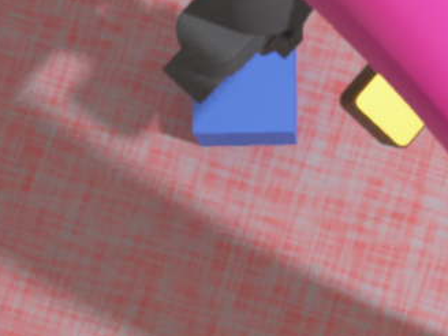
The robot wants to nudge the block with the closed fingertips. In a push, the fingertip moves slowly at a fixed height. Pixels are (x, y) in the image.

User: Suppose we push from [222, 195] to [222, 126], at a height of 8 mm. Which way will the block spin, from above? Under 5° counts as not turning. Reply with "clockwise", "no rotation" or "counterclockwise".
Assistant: clockwise

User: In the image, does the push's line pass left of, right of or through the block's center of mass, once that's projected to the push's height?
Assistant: Left of it
